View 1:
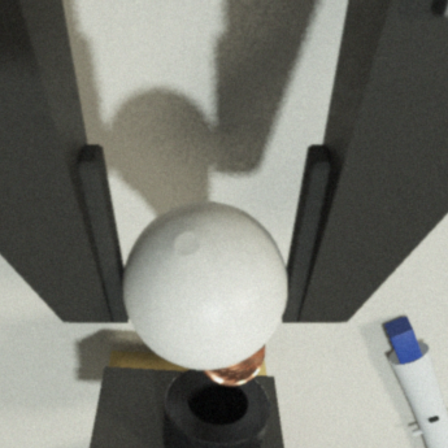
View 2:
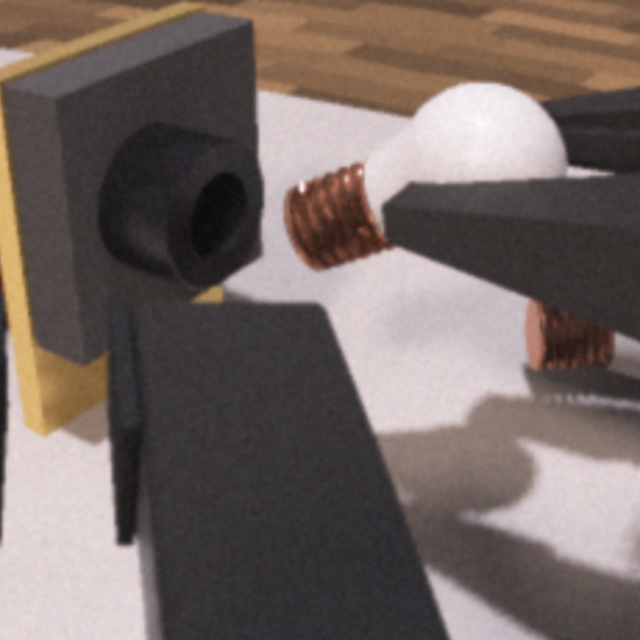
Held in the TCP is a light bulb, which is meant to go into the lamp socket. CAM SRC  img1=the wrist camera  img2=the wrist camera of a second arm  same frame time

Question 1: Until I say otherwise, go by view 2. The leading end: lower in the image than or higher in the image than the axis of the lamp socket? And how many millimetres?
higher, 1.8 mm
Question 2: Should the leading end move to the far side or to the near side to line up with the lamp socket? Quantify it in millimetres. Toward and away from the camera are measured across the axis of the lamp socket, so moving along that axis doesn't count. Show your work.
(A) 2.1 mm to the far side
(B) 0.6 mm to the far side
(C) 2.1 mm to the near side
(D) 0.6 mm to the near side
View 2: leading end at (306, 229), lamp socket at (219, 216)
View 1: leading end at (232, 354), lamp socket at (217, 401)
Let g be the gap along the axis, d the offset away from view 2's camera, and s the offset downward in view 2
s ≈ -1.8 mm
In view 2 it looks 13.0 mm out along the axis: 0.81 g + 0.59 d = 13.0
In view 1 it looks 1.3 mm across the axis (right is positive): -0.93 d + 0.38 s = 1.3
Solving: g = 17.6 mm, d = -2.1 mm
Answer: A
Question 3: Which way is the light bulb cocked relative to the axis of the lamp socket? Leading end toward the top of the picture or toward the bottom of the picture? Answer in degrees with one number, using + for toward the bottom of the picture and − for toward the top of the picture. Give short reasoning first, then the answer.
Leading end at (306, 229)
30 mm back along its center line: (487, 166)
If it were straight, that would be at (483, 282)
The difference has a component of 112.7 px toward the top of the picture
At about 7.26 px/mm, that's 112.7 / 7.26 = 15.5 mm
Its tail end leans asin(15.5 / 30) = 31° that way, so its leading end points toward the bottom of the picture
Answer: 31
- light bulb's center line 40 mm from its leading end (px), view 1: (188, 248)
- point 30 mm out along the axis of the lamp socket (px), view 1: (235, 296)
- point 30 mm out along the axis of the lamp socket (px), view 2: (379, 264)
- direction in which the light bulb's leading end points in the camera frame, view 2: [-0.76, 0.27, 0.59]
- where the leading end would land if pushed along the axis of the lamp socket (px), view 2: (215, 202)
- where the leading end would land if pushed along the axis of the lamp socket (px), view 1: (222, 410)
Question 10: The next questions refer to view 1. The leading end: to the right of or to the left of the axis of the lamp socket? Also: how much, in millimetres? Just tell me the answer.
right, 1.3 mm
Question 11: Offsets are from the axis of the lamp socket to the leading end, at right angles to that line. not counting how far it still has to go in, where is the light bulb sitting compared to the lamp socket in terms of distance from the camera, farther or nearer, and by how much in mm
nearer, 2.5 mm
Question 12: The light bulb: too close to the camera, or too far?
Too close
